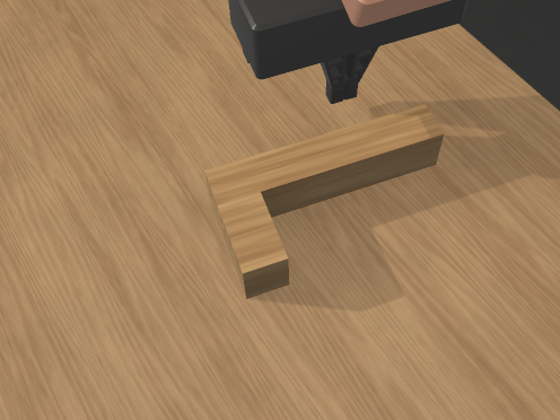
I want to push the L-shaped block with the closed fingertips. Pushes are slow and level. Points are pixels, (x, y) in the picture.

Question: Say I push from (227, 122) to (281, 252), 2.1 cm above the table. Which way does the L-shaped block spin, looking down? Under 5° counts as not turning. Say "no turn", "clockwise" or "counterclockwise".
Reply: counterclockwise
